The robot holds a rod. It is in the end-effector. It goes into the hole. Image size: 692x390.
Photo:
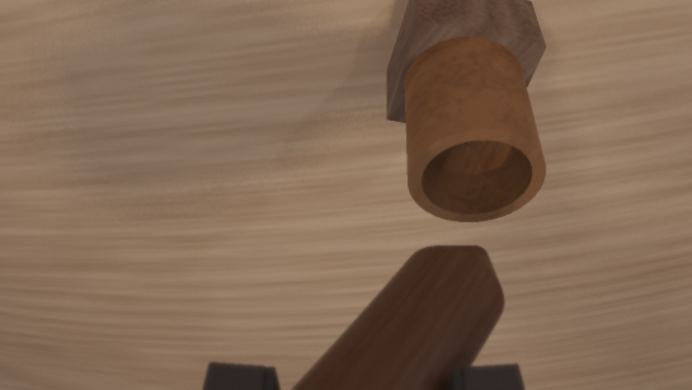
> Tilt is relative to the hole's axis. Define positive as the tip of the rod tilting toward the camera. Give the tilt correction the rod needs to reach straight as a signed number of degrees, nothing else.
22

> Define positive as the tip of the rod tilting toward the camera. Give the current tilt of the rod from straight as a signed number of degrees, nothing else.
-22

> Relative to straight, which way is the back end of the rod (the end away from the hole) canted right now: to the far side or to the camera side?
Camera side

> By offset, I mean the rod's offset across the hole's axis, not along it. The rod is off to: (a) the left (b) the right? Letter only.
a

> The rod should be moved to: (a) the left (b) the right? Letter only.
b

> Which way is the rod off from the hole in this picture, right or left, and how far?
Left, 1.7 mm

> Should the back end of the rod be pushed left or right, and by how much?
Right, 25°

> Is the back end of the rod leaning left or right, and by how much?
Left, 25°

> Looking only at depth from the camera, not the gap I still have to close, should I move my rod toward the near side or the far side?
Toward the far side.
